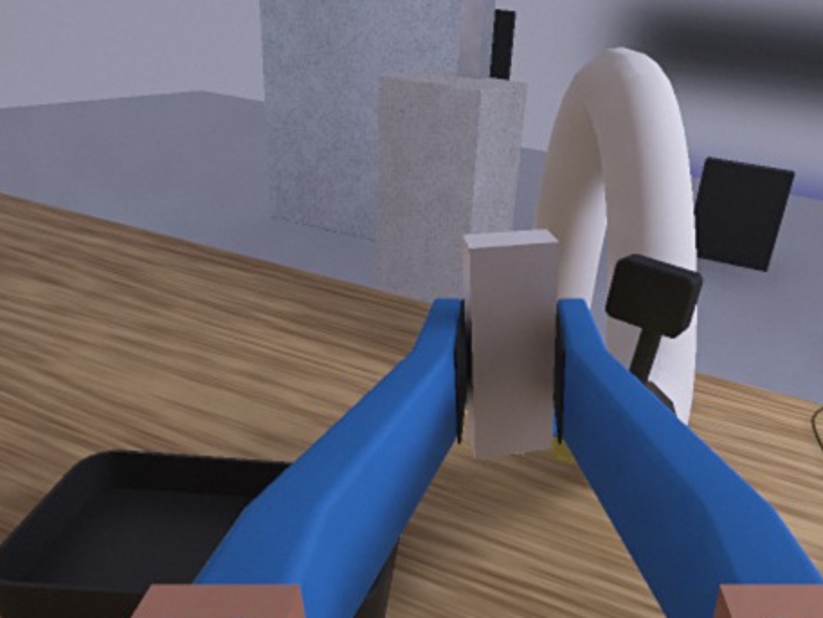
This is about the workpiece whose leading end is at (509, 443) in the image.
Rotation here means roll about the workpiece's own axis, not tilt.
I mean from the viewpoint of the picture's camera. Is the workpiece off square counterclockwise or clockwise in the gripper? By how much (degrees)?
13 degrees counterclockwise
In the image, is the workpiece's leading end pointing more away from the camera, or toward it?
Away
